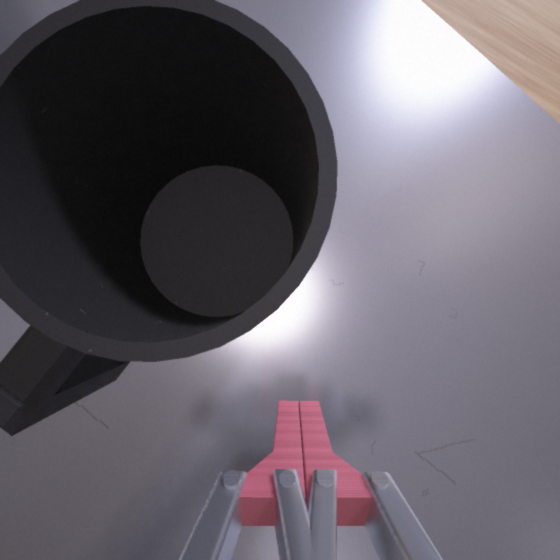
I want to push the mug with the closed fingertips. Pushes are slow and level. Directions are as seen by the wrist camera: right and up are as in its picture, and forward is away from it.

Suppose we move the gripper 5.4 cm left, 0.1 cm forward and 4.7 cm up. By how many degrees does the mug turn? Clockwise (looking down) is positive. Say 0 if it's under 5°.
30

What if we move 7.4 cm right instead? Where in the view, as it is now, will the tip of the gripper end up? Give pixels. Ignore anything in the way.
(500, 414)

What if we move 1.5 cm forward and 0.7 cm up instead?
(295, 382)

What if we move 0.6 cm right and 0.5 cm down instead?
(313, 429)

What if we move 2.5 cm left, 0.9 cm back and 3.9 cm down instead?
(224, 537)
